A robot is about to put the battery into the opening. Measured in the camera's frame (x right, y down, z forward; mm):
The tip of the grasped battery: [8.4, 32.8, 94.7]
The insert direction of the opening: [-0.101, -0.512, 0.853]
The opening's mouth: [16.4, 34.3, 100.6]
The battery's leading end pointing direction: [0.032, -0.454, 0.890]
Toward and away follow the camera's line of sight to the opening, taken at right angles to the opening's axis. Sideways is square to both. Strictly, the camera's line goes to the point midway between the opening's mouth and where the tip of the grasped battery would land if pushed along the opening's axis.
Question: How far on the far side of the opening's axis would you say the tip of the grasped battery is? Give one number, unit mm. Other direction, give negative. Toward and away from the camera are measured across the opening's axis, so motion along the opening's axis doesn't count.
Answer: -6

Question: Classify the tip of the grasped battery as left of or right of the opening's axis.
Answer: Left

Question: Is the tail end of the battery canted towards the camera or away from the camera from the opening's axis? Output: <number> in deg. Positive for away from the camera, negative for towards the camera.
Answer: -5.7

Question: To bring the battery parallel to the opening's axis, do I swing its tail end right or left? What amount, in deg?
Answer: Right, 6.4 degrees
